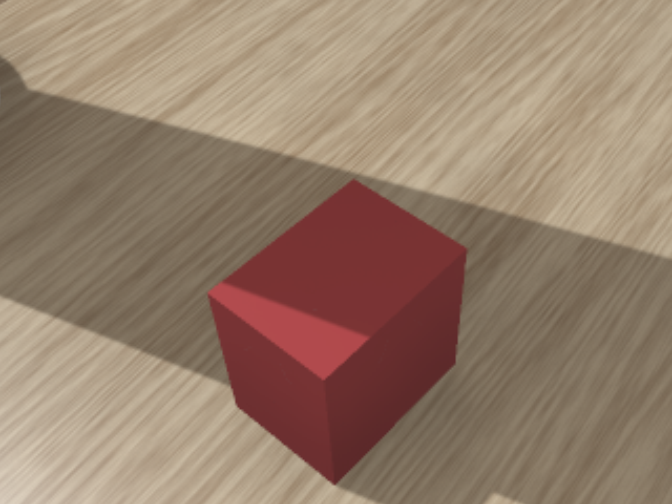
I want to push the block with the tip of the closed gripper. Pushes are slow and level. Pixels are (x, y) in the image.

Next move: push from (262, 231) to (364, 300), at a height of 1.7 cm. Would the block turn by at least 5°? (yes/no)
yes
